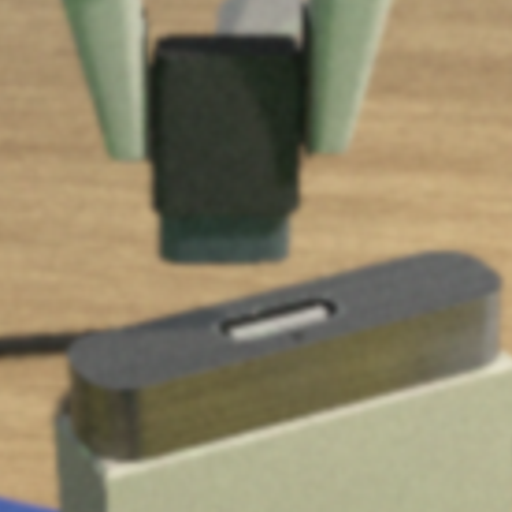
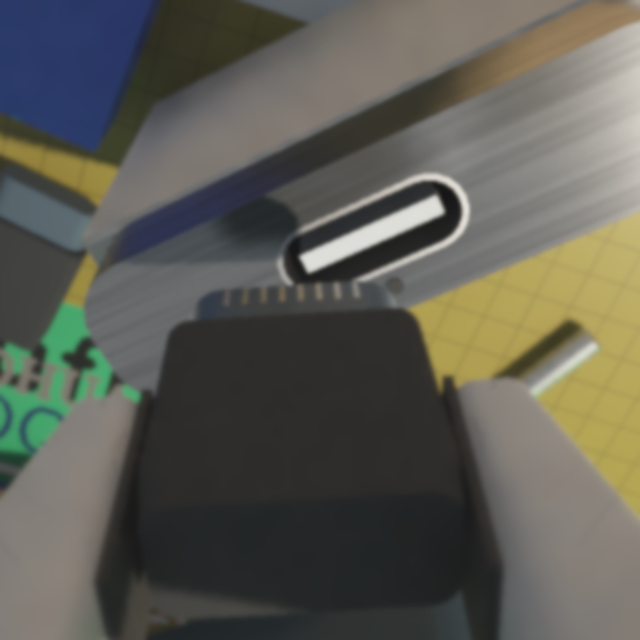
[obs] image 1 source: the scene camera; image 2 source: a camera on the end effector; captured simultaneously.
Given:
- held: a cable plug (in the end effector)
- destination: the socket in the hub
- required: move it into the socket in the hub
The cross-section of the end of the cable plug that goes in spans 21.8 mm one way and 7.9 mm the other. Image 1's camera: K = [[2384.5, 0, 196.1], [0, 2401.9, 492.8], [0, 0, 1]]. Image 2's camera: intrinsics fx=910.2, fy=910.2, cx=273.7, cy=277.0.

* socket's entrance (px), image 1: (278, 318)
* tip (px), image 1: (223, 255)
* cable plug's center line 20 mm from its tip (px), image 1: (225, 139)
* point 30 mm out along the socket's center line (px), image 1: (276, 151)
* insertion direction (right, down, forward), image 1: [0.03, 0.85, 0.52]
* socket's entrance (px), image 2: (371, 237)
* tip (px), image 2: (293, 317)
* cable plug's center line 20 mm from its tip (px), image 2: (297, 427)
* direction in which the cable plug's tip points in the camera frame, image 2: [0.00, -0.43, 0.90]
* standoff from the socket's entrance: 13.4 mm
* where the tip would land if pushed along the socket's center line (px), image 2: (295, 262)
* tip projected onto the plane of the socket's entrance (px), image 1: (225, 328)
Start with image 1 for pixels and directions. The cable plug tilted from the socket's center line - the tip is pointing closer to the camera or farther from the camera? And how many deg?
1° closer
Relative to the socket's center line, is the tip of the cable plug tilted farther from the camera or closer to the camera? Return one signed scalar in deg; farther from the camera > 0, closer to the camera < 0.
-1
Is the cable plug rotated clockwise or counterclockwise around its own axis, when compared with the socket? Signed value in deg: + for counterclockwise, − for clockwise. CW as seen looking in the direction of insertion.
-23
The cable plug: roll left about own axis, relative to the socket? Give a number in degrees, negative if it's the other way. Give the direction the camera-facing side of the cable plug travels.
23
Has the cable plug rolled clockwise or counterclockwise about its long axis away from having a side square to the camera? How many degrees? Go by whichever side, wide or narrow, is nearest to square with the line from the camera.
4° counterclockwise
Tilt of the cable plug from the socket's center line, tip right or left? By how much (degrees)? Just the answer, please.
2° left
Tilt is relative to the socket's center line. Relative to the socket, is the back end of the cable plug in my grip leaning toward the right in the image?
Yes
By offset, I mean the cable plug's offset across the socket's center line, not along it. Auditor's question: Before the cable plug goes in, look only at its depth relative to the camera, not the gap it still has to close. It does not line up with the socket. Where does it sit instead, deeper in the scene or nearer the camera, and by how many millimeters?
Nearer the camera, 3.3 mm
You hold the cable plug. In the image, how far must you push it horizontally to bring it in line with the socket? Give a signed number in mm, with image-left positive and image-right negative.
-8.9 mm
